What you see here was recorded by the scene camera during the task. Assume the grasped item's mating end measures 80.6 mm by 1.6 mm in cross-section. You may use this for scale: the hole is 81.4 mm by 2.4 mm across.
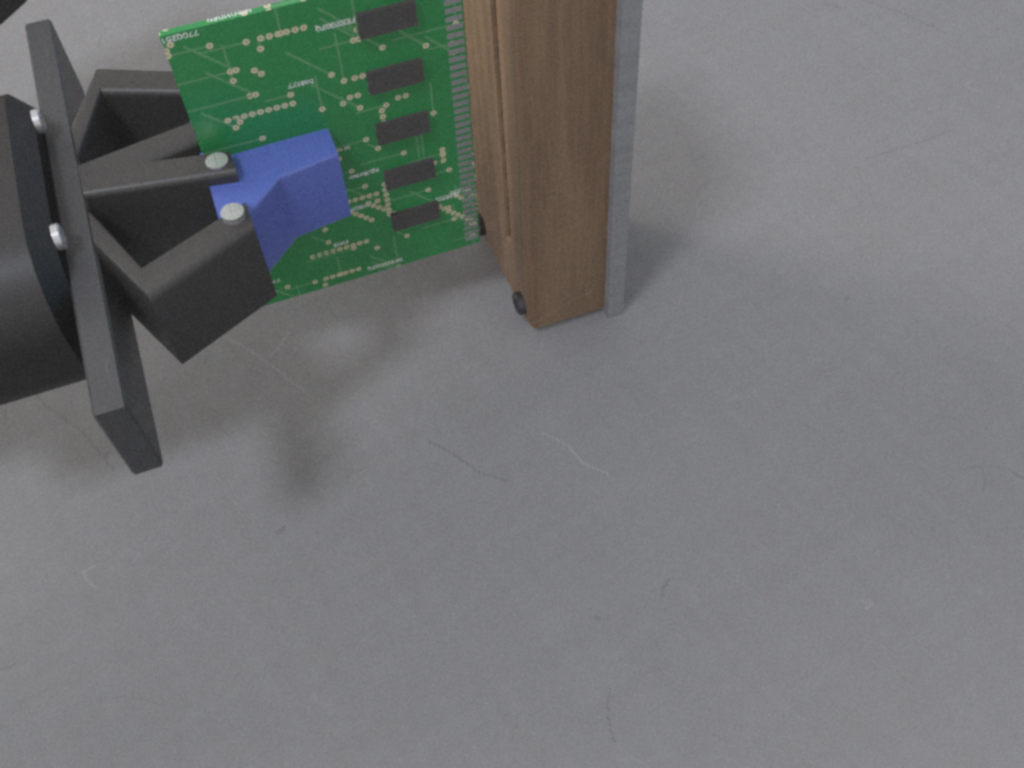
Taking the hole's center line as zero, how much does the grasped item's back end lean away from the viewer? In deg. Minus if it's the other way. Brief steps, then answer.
If it were straight, the grasped item would be seen about 78° from end-on
It's seen about 78° from end-on
Its back end leans 78 - 78 = 0°
=> 0
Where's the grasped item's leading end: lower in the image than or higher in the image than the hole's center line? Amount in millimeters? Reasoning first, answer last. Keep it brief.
Leading end at (470, 120), hole at (500, 112)
Gap along the axis ≈ 7.1 mm
Pushed straight in, it lands at (500, 112)
Its miss has a component of 0.7 px toward the top of the picture
Scale that way ≈ 4.55 px/mm
Offset = 0.7 / 4.55 = 0.2 mm
=> Higher, 0.2 mm
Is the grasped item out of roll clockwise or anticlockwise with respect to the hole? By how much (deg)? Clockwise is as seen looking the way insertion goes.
Clockwise, 4°
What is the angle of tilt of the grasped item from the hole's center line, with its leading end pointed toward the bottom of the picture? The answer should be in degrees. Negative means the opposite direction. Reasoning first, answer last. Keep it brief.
Leading end at (470, 120)
20 mm back along its center line: (385, 143)
If it were straight, that would be at (385, 143)
The difference has a component of 0.0 px toward the bottom of the picture
At about 4.65 px/mm, that's 0.0 / 4.65 = 0.0 mm
Its back end leans asin(0.0 / 20) = 0° that way
=> 0
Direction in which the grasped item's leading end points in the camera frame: [0.94, -0.30, 0.18]
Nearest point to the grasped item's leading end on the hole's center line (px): (470, 120)
